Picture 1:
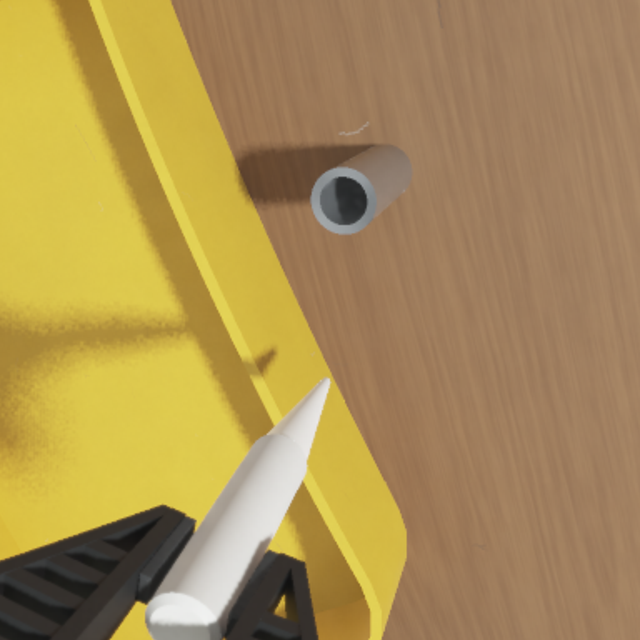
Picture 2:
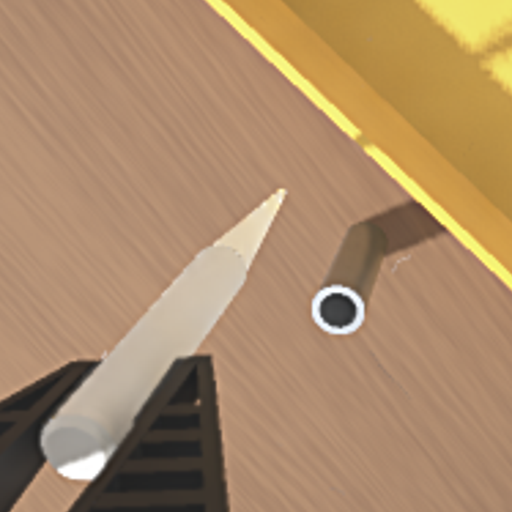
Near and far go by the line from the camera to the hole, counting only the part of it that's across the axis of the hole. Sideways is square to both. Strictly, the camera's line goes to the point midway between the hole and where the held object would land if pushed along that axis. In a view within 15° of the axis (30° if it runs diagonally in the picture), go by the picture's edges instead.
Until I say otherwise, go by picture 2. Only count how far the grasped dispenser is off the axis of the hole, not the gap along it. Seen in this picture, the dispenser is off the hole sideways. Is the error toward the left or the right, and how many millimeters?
Toward the left, 24.1 mm

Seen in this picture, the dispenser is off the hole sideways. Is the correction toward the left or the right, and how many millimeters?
Toward the right, 24.1 mm

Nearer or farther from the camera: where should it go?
farther

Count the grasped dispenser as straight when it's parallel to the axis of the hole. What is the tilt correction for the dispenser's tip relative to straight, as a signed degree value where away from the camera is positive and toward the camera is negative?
+2°
